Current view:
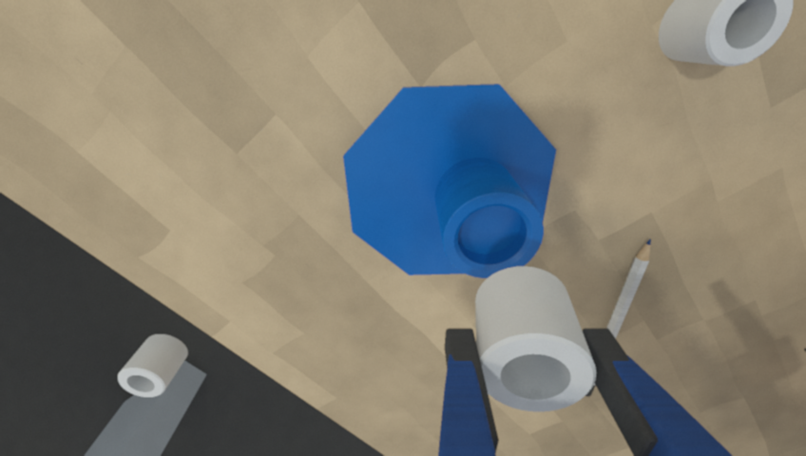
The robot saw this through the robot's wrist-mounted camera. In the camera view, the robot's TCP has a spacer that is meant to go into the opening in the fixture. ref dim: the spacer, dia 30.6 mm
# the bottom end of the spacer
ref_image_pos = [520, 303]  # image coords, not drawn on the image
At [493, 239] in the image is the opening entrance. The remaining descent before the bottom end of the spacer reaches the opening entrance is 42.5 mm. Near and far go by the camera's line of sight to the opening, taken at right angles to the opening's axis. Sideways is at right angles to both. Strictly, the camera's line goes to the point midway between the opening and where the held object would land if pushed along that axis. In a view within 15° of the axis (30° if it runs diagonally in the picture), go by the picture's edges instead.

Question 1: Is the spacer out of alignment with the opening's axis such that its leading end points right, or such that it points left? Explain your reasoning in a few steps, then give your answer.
Leading end at [520, 303]
30 mm back along its center line: [534, 376]
If it were straight, that would be at [553, 378]
The difference has a component of 16.6 px left
At about 3.8 px/mm, that's 16.6 / 3.8 = 4.4 mm
Its rear end leans asin(4.4 / 30) = 8° that way, so its leading end points right
Answer: Right
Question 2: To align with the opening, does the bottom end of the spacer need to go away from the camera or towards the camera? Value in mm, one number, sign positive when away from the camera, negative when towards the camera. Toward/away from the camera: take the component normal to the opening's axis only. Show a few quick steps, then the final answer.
Leading end at [520, 303], opening at [493, 239]
Gap along the axis ≈ 42.5 mm
Pushed straight in, it lands at [493, 239]
Its miss has a component of 0.1 px away from the camera
Scale that way ≈ 1.86 px/mm
Offset = 0.1 / 1.86 = 0.1 mm
Answer: -0.1
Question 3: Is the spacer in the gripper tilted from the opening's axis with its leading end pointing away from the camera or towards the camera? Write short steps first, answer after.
If it were straight, the spacer would be seen about 45° from end-on
It's seen about 41° from end-on
Its rear end leans 45 - 41 = 4° towards the camera, so its leading end points away from the camera
Answer: Away
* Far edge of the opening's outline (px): [504, 264]
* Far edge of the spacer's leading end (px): [533, 334]
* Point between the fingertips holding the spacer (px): [525, 338]
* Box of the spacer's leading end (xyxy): [475, 266, 568, 335]
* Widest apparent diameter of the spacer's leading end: 93 px
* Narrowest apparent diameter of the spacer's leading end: 69 px
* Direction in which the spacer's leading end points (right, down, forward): [0.17, -0.48, 0.86]
